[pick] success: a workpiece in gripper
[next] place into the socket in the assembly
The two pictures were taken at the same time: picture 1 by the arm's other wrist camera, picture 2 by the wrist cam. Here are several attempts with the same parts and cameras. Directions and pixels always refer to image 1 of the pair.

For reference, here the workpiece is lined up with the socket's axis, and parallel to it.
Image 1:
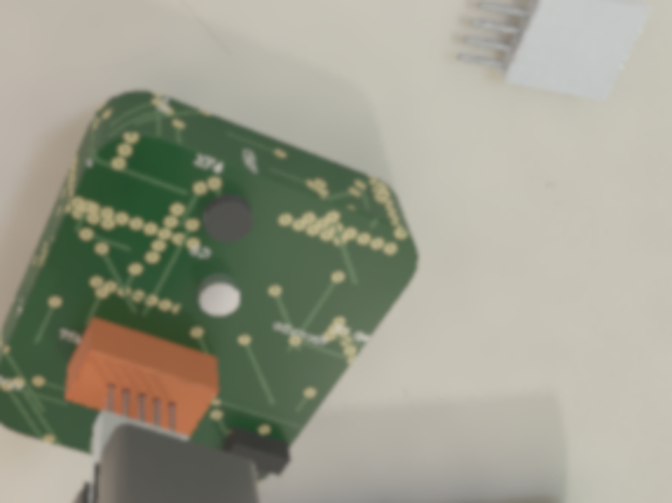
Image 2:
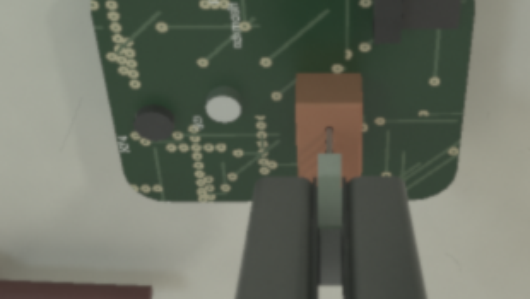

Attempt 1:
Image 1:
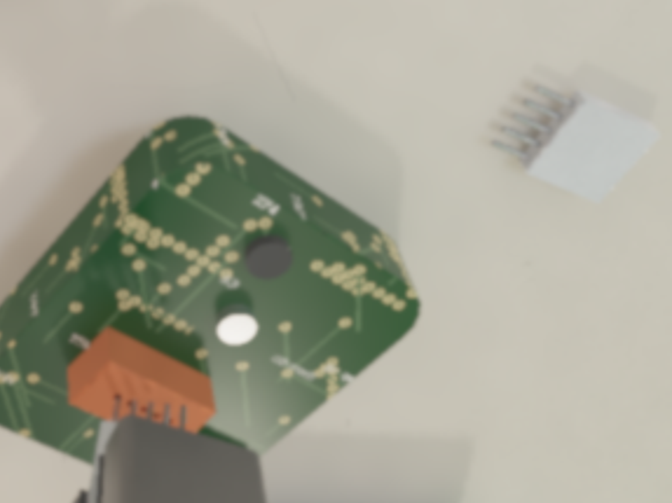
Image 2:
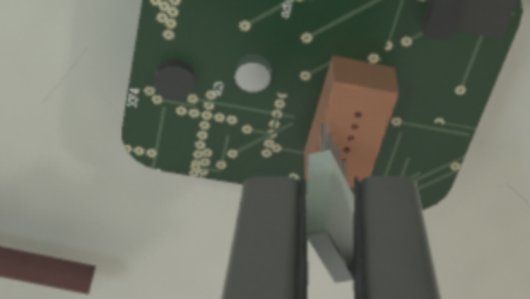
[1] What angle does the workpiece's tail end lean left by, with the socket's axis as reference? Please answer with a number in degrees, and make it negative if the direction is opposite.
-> 8
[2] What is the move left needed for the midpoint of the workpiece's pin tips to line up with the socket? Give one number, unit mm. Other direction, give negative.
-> 1.2
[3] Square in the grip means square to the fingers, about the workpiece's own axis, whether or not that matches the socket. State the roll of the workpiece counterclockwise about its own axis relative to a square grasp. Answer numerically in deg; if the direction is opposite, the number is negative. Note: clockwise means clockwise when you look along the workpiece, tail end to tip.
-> 18
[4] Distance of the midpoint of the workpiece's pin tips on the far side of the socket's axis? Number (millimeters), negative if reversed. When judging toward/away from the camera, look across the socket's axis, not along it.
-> -2.5
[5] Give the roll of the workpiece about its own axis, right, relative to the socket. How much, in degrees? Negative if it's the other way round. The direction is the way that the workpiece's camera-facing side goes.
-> -33
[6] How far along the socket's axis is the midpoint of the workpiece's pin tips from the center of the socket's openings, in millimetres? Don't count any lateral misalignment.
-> 1.1 mm

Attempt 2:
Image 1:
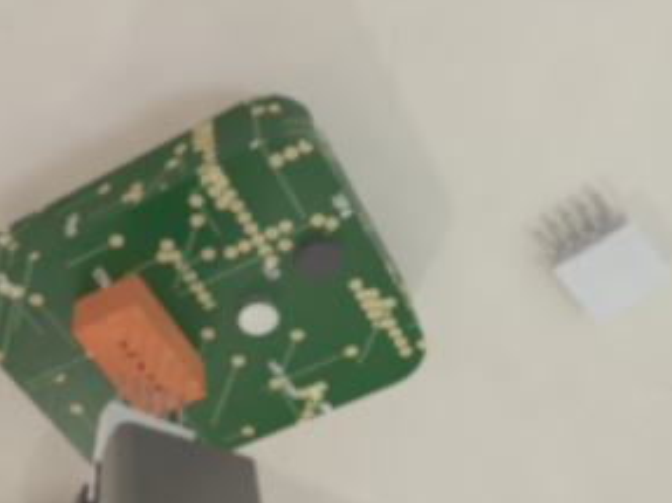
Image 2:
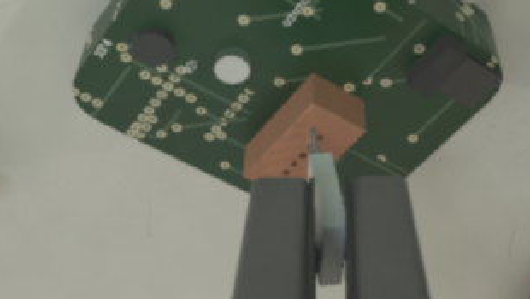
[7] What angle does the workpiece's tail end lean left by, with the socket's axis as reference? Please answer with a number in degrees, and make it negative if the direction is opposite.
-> 5
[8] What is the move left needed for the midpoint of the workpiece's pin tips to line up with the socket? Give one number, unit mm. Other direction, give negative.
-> 1.8
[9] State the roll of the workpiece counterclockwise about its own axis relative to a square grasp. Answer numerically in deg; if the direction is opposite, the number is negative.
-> -4
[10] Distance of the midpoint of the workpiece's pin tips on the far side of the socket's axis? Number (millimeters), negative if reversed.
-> 2.3
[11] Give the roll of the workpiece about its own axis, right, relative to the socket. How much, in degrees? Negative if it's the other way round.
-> -32
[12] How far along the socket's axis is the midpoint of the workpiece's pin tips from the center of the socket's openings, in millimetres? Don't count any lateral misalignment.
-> 1.5 mm

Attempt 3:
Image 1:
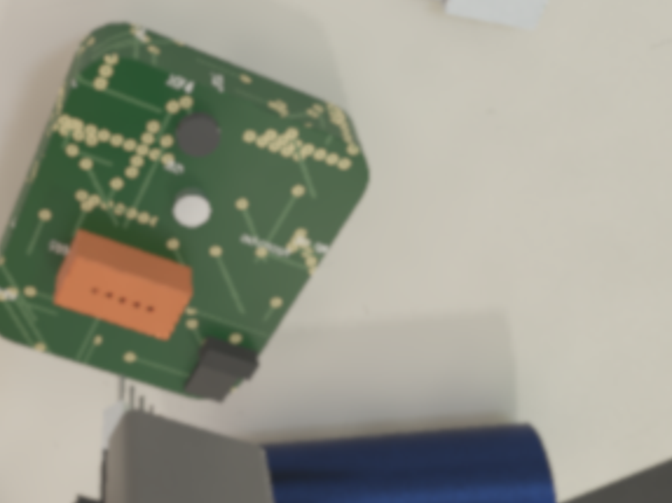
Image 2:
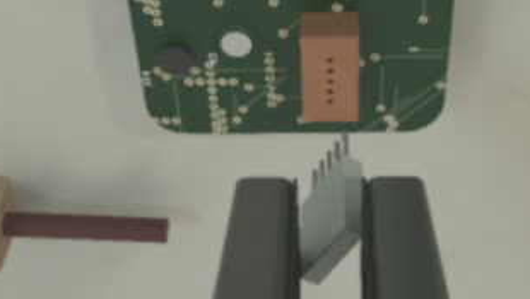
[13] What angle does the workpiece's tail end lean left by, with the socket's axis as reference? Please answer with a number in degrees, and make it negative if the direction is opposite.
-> 0
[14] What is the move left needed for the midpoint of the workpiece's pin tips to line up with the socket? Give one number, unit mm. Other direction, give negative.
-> 3.4
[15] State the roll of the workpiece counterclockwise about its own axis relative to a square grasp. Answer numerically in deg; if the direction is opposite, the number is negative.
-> -31
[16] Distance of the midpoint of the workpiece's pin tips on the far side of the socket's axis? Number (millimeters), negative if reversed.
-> 1.1
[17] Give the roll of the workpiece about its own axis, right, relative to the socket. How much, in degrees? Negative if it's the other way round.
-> 31
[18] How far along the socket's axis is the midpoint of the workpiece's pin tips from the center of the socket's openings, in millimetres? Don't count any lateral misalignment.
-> 22.9 mm

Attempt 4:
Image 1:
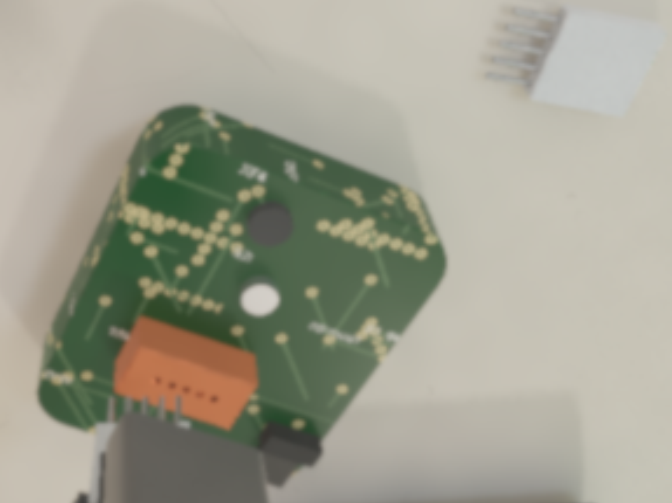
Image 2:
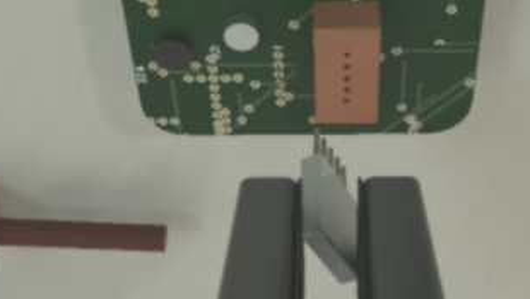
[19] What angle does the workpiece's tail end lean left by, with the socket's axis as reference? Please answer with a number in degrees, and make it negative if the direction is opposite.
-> 1
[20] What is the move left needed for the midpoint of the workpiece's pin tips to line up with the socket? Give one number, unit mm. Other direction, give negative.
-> -6.4
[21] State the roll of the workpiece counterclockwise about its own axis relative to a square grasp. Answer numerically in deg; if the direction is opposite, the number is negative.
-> 26
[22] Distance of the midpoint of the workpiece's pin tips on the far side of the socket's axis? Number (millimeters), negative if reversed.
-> -5.9
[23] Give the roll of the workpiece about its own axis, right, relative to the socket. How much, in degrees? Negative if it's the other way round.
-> -26
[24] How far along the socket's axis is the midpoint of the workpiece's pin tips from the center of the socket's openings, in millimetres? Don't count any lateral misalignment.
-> 8.5 mm
